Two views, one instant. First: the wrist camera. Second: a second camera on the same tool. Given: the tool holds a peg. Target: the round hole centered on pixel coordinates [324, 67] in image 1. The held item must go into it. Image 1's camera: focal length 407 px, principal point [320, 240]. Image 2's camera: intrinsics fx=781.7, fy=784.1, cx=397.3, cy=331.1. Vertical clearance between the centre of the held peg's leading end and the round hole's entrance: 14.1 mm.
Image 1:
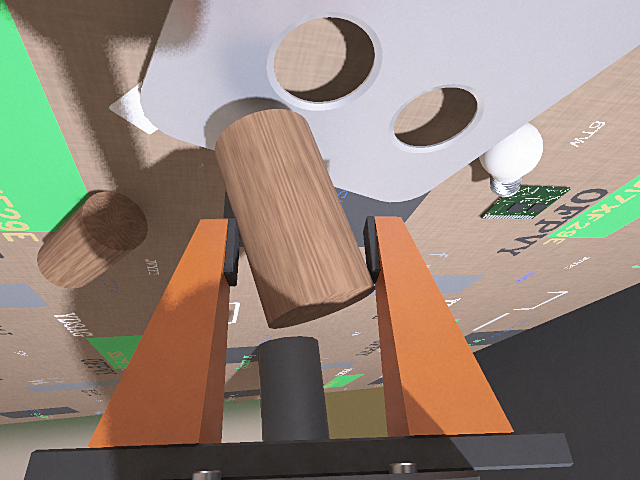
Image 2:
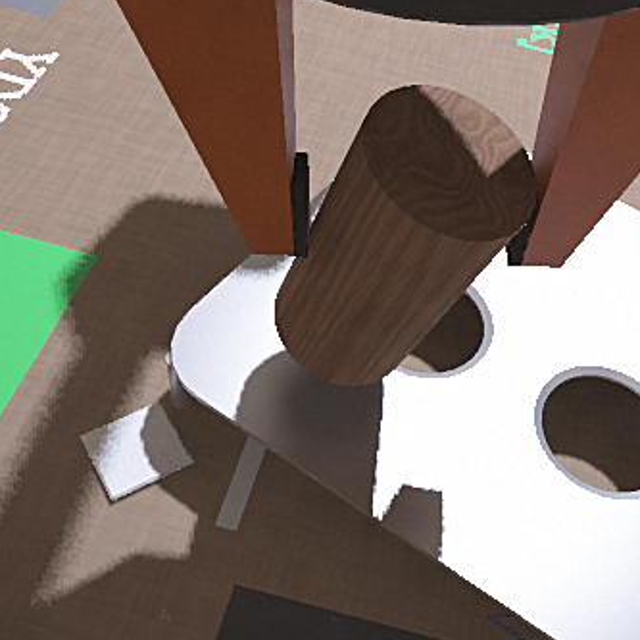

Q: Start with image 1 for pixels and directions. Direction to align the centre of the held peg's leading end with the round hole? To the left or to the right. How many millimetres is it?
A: 20.4 mm right

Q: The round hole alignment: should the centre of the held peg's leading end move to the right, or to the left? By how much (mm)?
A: 20.4 mm right

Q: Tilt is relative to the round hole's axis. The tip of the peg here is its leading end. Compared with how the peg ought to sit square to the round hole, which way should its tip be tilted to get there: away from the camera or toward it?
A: Away from the camera

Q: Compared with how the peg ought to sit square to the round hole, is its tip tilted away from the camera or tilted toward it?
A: Toward it

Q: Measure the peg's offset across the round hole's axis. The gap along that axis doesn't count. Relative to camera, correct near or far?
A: Near

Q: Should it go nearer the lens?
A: Yes

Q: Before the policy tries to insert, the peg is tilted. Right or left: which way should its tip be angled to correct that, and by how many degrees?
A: Right, 12 degrees

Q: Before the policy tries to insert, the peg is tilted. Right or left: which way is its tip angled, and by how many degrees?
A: Left, 12 degrees
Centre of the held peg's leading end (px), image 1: [263, 142]
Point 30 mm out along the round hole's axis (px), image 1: [339, 149]
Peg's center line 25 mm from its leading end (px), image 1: [289, 216]
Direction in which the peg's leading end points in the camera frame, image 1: [-0.34, -0.89, 0.31]
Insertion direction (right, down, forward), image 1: [-0.12, -0.88, 0.45]
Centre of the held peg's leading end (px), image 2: [343, 320]
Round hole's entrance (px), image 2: [423, 318]
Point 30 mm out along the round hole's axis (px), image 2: [451, 228]
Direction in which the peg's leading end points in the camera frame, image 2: [-0.37, 0.45, 0.81]
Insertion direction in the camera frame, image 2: [-0.15, 0.59, 0.80]
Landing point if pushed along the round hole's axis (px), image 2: [336, 359]
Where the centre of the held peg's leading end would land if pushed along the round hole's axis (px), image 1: [260, 107]

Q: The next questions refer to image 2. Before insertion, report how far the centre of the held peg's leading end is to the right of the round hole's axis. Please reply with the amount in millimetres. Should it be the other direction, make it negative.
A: -16.8

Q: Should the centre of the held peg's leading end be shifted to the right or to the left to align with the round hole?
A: Right
